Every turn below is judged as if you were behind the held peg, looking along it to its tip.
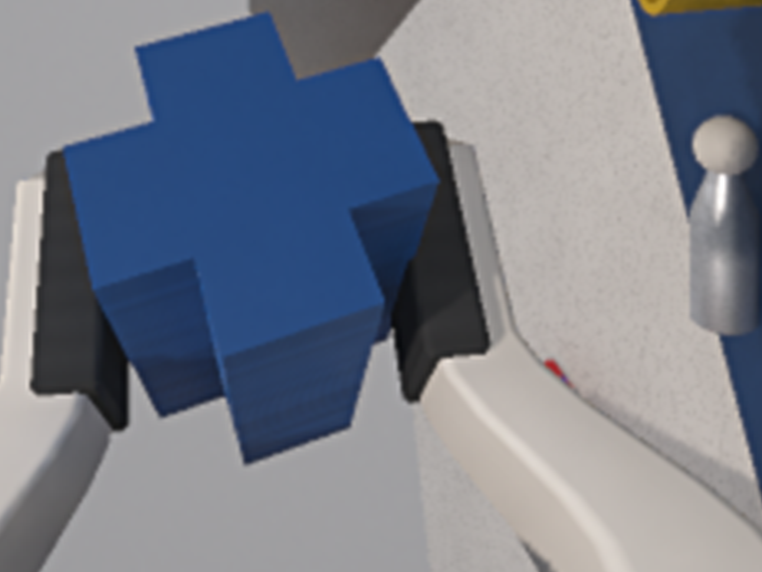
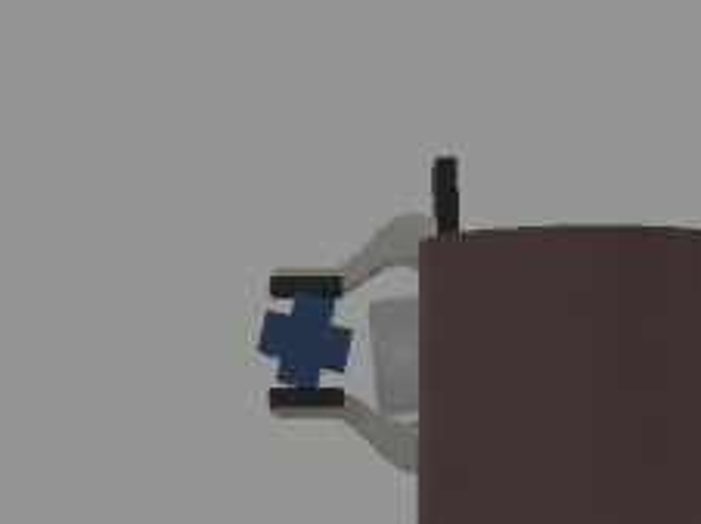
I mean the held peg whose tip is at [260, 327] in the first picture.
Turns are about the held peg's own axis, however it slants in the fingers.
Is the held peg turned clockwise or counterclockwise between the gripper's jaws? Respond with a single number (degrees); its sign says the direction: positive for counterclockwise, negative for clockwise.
13
